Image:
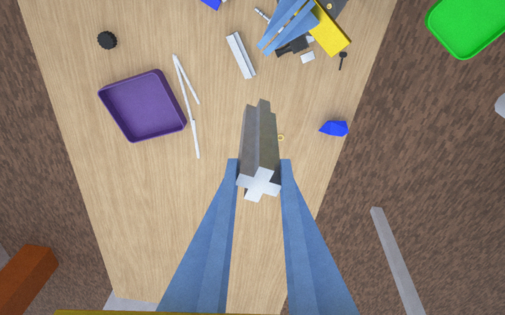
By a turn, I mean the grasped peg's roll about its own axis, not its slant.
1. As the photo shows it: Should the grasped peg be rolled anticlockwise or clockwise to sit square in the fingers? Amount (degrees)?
20.3° anticlockwise

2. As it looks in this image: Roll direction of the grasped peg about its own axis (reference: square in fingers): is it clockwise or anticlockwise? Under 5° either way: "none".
clockwise

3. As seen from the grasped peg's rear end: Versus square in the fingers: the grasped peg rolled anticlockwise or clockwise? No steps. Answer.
clockwise

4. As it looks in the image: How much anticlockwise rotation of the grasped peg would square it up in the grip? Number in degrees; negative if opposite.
20.3
